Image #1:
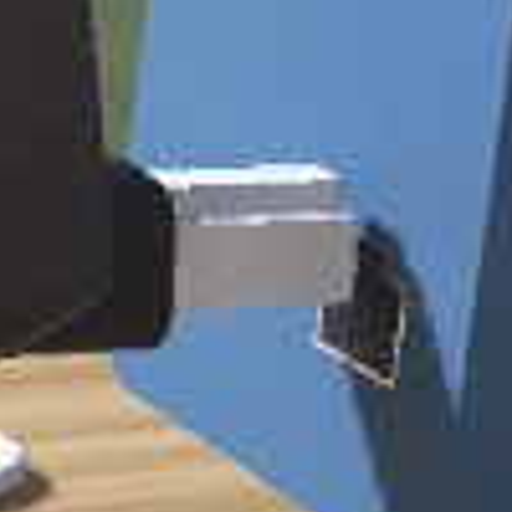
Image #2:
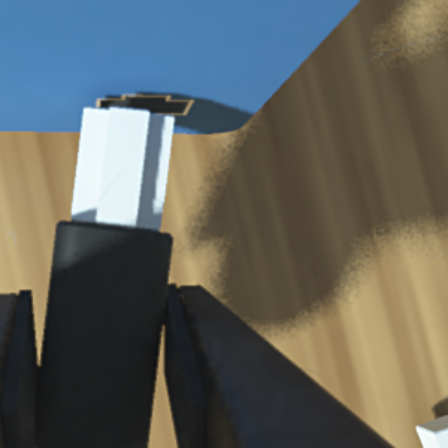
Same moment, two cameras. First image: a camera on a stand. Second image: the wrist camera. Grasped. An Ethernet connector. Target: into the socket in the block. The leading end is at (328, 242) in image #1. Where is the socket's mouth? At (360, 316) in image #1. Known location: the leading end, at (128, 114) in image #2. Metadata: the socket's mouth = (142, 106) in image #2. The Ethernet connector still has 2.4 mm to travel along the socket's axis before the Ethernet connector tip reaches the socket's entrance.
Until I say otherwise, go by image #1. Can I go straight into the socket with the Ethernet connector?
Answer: Not yet. Swing the Ethernet connector's tail end 4° toward the top of the picture and 7° nearer to the camera, pivoting on its leading end. Move the Ethernet connector 5.6 mm toward the bottom of the picture and 0.9 mm nearer to the camera. Then push it straight in.
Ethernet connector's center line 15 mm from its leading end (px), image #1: (143, 250)
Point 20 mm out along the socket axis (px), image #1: (125, 313)
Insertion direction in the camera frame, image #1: [0.90, 0.01, 0.44]
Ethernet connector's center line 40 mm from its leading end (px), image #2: (92, 412)
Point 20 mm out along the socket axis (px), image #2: (140, 249)
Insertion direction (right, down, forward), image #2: [0.03, -1.00, 0.08]
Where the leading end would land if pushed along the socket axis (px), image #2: (128, 96)
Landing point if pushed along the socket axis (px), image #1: (356, 242)
